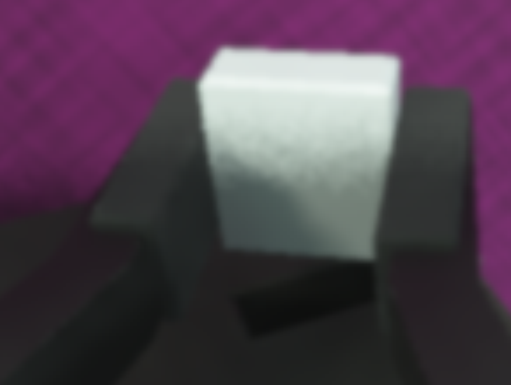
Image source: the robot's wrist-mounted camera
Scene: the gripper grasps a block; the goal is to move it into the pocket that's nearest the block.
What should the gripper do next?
Twist the block 30° counterclockwise, as seen from its back end. Then guide it straight in.
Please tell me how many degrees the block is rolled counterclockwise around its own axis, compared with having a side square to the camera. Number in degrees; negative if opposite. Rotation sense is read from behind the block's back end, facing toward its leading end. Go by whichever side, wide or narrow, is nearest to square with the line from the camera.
-14
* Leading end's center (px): (314, 238)
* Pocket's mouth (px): (321, 289)
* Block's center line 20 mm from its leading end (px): (300, 83)
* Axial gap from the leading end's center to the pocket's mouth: 8 mm
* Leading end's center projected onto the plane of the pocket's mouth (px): (321, 289)
